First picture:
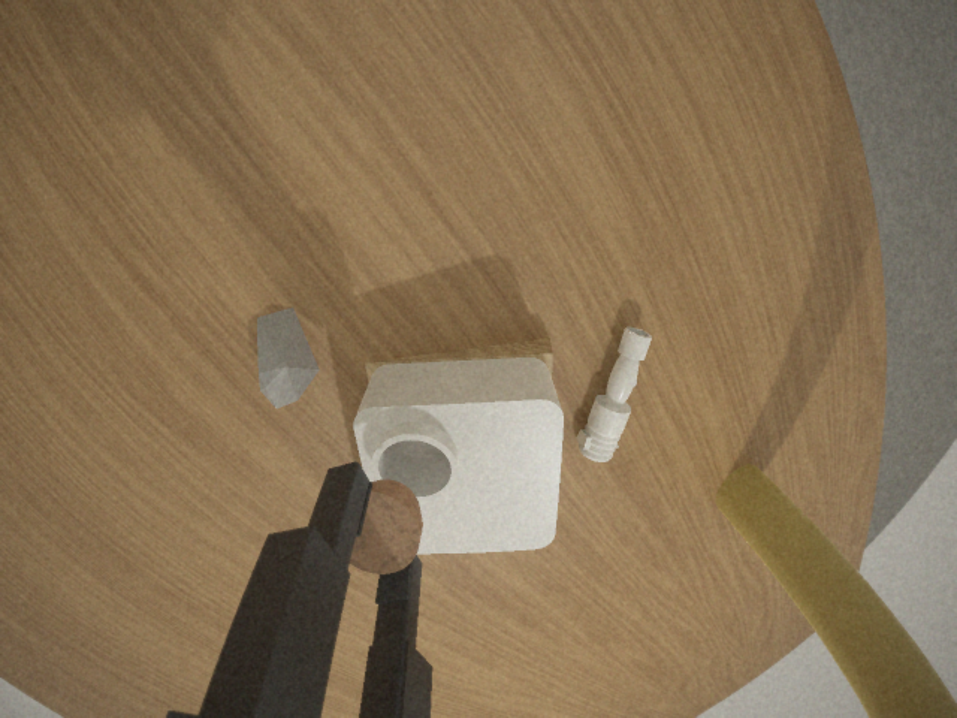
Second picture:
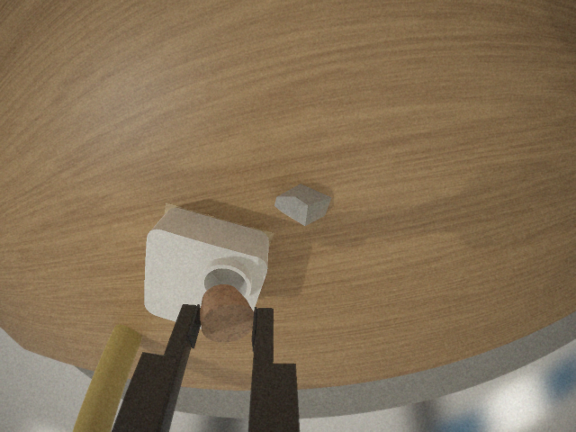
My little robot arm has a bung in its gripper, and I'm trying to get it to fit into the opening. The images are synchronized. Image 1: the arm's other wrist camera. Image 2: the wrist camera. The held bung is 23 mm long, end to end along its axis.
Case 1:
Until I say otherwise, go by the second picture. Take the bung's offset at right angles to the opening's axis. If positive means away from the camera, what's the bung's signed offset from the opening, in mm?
-8 mm
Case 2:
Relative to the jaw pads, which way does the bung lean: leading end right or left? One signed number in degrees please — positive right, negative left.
-20
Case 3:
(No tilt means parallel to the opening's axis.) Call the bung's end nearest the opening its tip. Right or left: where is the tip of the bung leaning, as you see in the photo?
left
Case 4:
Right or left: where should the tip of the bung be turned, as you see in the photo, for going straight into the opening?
right
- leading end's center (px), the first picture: (389, 508)
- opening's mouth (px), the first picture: (414, 469)
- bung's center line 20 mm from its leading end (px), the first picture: (375, 530)
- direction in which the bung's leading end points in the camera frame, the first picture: [0.09, -0.07, 0.99]
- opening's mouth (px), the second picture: (225, 286)
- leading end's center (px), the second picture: (221, 299)
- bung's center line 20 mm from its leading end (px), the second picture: (227, 320)
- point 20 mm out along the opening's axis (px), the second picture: (221, 304)
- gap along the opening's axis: 24 mm
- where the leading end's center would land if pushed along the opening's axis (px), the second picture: (226, 277)
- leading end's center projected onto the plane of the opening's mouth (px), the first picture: (396, 471)
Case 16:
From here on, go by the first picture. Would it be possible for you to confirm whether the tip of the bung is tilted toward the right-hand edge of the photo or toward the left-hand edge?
It is tilted toward the right-hand edge.
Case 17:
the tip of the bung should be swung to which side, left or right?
left
